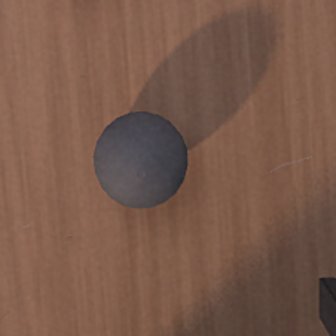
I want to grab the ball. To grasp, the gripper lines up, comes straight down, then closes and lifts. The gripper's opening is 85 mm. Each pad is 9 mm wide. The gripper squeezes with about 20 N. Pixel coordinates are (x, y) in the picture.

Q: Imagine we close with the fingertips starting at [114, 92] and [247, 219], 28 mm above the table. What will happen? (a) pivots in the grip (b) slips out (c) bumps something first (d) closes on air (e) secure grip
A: b
